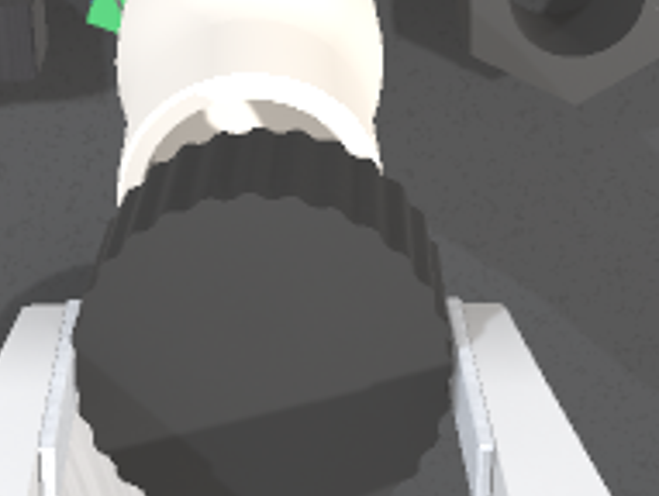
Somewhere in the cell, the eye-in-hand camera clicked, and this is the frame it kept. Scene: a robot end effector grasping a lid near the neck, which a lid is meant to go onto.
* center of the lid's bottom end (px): (269, 288)
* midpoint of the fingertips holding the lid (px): (263, 328)
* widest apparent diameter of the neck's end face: 256 px
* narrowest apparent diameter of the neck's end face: 227 px
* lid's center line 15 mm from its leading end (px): (261, 361)
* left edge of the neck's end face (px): (122, 200)
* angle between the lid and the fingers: 6°
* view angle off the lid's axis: 30°
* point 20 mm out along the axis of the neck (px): (251, 287)
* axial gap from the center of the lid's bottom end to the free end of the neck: 1.77 cm
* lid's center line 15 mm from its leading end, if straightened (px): (271, 369)
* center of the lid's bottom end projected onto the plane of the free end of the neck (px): (267, 209)
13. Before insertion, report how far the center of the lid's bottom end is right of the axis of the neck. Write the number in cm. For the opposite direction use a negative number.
0.21
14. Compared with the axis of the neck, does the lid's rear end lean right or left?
left
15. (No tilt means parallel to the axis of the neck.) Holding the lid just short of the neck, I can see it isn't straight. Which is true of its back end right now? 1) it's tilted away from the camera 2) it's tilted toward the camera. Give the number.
2
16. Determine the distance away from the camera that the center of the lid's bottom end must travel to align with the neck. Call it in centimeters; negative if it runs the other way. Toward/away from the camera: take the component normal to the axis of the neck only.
-0.17
